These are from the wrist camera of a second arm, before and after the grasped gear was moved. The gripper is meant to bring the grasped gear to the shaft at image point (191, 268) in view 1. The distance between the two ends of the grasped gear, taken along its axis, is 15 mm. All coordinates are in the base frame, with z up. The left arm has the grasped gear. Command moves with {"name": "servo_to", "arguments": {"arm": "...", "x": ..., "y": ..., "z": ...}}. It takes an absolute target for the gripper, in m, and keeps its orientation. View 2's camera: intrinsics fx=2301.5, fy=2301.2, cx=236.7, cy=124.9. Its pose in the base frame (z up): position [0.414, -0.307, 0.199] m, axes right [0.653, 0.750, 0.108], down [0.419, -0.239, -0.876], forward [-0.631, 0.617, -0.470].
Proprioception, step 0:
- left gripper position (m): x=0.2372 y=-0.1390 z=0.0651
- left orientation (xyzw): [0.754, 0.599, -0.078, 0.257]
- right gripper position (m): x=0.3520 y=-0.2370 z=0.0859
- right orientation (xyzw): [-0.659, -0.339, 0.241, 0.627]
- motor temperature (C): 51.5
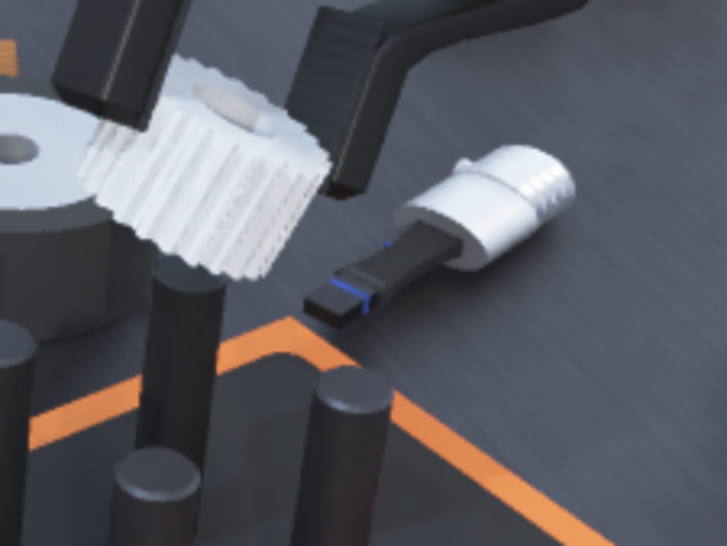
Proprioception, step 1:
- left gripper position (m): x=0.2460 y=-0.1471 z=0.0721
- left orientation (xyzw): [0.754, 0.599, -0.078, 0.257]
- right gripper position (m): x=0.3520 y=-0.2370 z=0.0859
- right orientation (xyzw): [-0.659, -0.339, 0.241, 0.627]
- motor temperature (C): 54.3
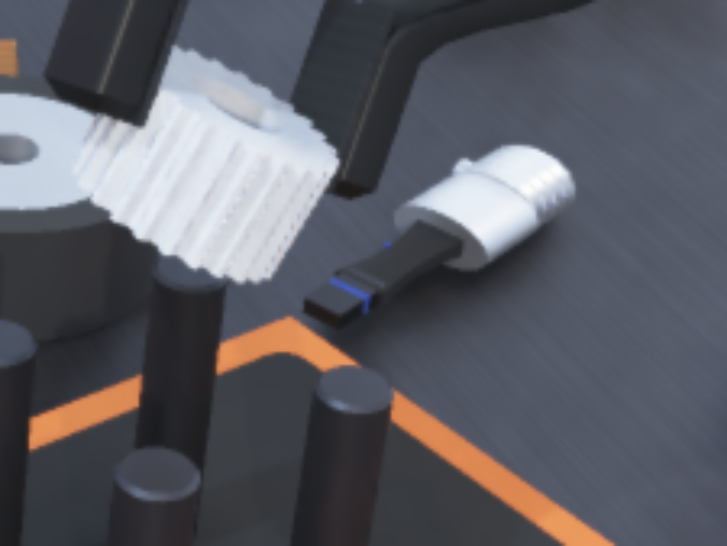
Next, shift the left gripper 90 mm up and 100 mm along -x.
{"name": "servo_to", "arguments": {"arm": "left", "x": 0.1460, "y": -0.1471, "z": 0.1621}}
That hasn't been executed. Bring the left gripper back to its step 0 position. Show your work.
Now at x=0.2460 y=-0.1471 z=0.0721
Move by x=-0.0088 y=0.0081 z=-0.0070
x: 0.2460 - 0.0088 = 0.2372
y: -0.1471 + 0.0081 = -0.1390
z: 0.0721 - 0.0070 = 0.0651
Final answer: {"name": "servo_to", "arguments": {"arm": "left", "x": 0.2372, "y": -0.1390, "z": 0.0651}}
